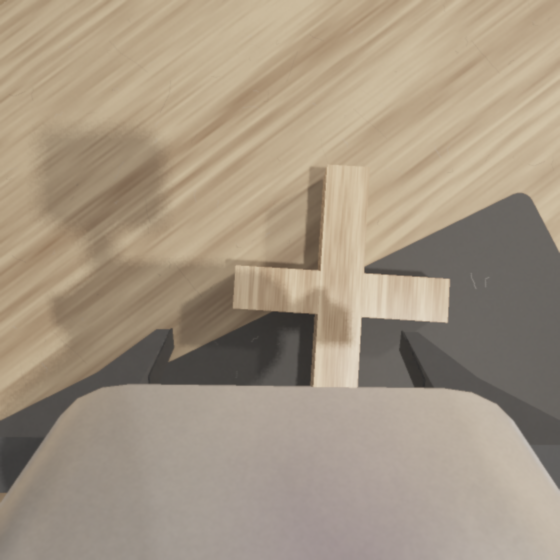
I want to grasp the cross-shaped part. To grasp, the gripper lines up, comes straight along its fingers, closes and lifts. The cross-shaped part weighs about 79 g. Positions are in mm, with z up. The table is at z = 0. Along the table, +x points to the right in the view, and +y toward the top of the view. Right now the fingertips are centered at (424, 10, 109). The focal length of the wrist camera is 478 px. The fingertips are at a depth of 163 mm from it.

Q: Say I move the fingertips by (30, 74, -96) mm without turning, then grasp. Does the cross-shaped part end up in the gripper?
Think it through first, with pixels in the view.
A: Open fingertips: (270, 188) and (411, 189)
Their height above the table: 13 mm
Way in: clear.
The fingers overlap it by 18 mm from their tips.
Width at the pads: 21 mm
Once gripped, the pads press on it head-on.
Weight: about 79 g
Center of mass: (338, 294)
The pads can hold that.
Answer: Yes

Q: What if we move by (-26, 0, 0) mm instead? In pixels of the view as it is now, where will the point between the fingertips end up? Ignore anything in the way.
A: (211, 338)

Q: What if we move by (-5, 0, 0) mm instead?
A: (272, 339)

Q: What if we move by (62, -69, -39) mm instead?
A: (436, 498)

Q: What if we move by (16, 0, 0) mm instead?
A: (332, 339)
